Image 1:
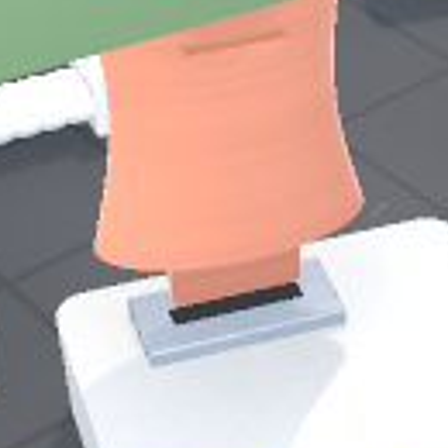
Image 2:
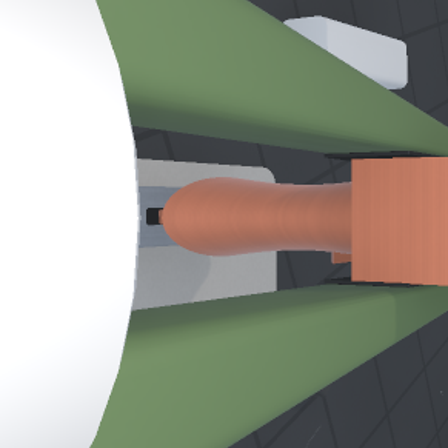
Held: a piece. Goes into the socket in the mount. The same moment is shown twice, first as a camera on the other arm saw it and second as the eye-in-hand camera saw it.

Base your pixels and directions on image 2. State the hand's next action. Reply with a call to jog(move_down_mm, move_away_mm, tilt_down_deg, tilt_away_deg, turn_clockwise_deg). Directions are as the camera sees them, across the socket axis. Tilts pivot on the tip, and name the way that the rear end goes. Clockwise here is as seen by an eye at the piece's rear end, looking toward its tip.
jog(0.0, -0.1, 0, 0, 0)
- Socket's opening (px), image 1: (236,303)
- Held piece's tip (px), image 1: (235,287)
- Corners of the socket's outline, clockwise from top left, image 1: (167,309), (296,280), (304,296), (174,325)
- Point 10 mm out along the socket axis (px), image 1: (232,245)
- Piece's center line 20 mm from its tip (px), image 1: (227,166)
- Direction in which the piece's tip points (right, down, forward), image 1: [0.02, 0.69, 0.72]
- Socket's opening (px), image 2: (179,216)
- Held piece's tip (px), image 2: (189,216)
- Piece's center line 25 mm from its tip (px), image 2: (280,217)
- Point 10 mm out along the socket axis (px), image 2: (214,216)
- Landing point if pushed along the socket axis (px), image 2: (180,216)
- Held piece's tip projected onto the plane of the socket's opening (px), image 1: (236,302)
